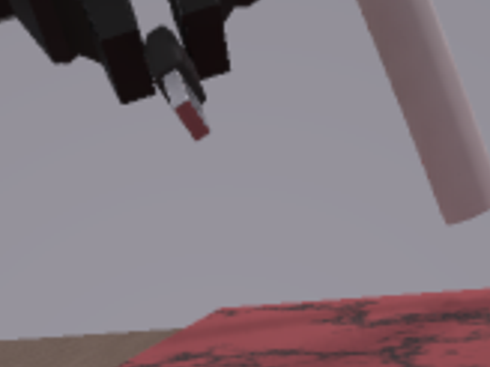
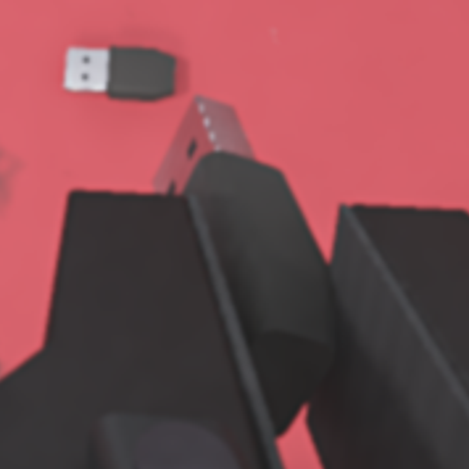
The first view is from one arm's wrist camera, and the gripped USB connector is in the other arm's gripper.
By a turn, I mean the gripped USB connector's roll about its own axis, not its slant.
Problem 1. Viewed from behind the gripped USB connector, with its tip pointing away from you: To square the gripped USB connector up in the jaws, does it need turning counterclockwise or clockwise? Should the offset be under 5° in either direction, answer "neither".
counterclockwise

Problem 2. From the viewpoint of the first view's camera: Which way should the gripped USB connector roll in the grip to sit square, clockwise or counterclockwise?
clockwise
